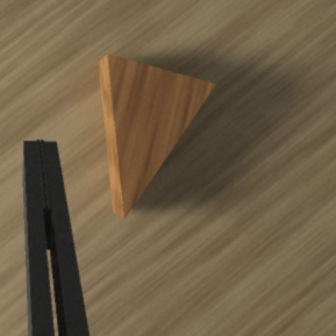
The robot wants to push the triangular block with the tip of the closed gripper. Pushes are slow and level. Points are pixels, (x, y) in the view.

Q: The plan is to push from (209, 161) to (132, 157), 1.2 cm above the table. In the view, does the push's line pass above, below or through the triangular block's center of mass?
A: Below it

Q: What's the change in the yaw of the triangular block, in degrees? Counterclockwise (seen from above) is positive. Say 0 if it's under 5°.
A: -29
